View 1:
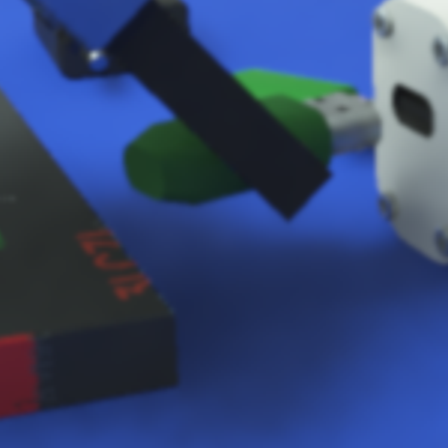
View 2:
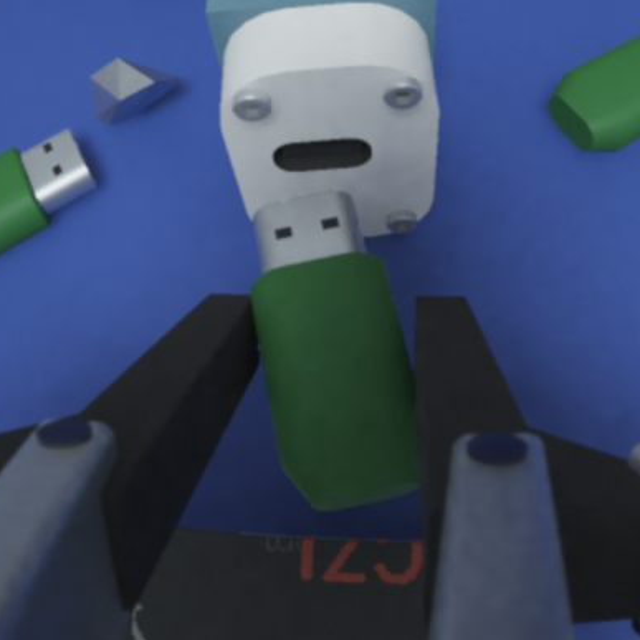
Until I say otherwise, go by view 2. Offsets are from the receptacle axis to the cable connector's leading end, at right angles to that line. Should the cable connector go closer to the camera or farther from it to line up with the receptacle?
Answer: Closer

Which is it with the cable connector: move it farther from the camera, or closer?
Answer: Move it closer to the camera, 1.1 mm.

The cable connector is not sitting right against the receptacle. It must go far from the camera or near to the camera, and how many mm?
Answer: Near to the camera, by 1.1 mm.

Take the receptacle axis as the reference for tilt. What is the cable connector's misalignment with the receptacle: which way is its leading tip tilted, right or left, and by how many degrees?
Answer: Left, 8 degrees

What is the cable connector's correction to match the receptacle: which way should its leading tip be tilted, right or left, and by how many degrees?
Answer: Right, 8 degrees

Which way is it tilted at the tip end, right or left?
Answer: left

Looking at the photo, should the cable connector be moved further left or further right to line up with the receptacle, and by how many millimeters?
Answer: Further right, 3.3 mm

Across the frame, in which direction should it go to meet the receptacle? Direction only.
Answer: right

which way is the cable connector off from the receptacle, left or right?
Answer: left
